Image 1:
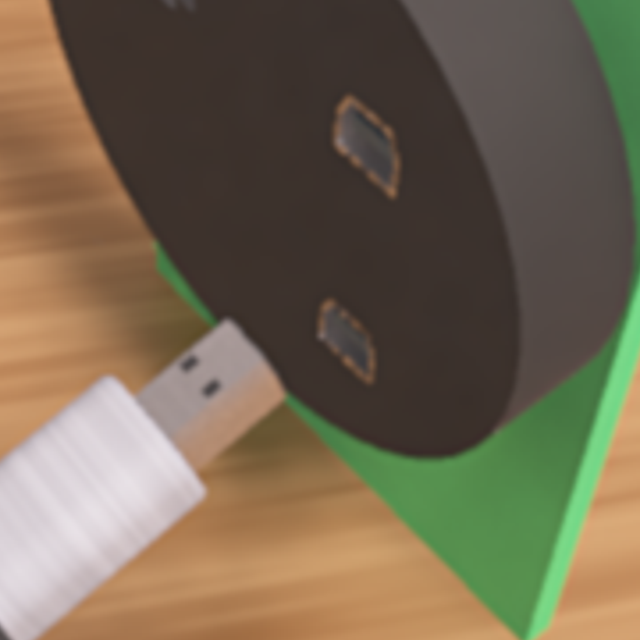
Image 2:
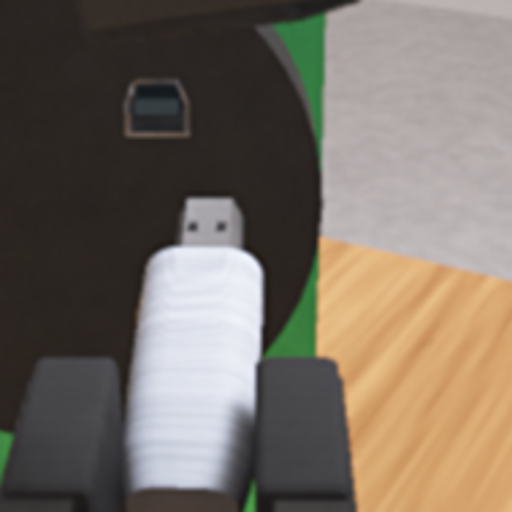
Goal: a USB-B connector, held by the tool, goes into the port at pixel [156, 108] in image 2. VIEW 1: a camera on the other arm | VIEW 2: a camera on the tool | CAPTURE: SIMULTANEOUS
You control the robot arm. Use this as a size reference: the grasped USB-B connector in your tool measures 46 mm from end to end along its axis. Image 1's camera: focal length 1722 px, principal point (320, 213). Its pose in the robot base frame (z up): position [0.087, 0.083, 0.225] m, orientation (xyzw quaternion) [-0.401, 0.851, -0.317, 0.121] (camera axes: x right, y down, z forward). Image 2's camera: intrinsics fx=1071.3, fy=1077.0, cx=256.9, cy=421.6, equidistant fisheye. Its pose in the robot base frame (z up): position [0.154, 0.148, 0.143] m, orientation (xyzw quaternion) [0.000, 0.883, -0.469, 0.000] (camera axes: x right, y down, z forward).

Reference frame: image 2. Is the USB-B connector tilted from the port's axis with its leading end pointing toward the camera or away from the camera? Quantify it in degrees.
16.9° toward
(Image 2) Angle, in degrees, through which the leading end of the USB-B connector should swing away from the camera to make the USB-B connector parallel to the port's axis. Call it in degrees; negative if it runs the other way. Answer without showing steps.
16.9
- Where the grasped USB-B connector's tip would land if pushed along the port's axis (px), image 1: (416, 245)
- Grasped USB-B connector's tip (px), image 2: (211, 219)
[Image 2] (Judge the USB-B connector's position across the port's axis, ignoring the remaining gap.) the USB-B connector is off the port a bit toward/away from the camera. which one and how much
away, 6.5 mm
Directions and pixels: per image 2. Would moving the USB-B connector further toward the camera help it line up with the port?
Yes
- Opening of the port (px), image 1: (367, 142)
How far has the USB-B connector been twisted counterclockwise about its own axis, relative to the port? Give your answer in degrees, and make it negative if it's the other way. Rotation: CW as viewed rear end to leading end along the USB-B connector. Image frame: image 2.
0.0
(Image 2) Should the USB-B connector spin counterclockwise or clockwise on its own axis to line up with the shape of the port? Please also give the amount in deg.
0.0°
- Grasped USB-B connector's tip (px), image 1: (255, 353)
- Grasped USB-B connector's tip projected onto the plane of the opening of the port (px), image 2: (216, 161)
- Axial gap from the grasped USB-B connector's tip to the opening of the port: 21.3 mm
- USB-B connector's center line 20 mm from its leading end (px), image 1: (92, 487)
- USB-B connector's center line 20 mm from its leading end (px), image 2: (200, 331)
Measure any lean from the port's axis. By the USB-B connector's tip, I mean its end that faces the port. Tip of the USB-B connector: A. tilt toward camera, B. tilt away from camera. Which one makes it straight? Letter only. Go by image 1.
B
